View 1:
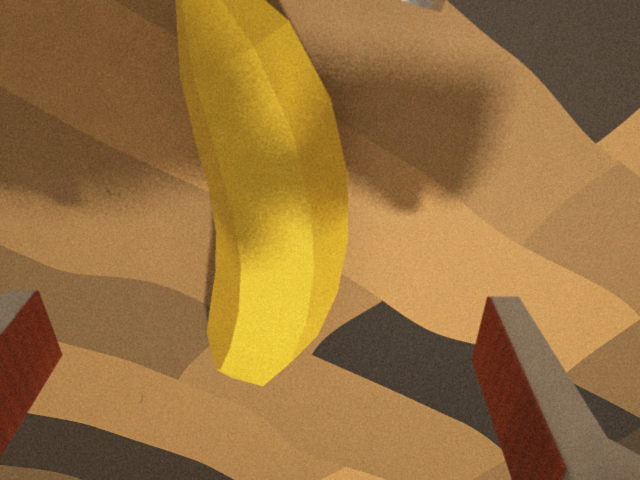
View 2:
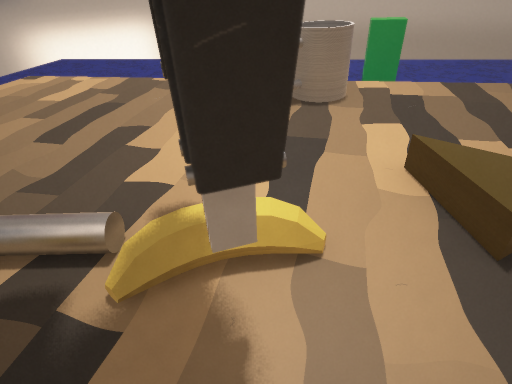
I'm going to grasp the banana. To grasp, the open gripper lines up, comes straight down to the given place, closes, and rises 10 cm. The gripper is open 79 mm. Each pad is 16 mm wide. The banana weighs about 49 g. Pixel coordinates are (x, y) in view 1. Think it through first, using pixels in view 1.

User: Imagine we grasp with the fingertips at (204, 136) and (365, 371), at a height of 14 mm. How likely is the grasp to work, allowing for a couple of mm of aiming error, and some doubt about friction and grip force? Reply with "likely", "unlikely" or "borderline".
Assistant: Way in: a finger hits the banana at (214, 143).
Answer: unlikely
